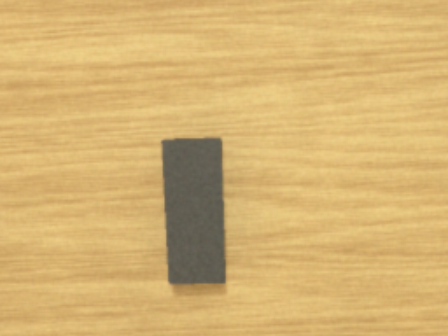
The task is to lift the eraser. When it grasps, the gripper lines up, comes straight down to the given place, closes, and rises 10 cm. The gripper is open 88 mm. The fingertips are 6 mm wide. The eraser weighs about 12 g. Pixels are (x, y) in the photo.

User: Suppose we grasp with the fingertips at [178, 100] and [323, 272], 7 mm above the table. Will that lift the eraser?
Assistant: No
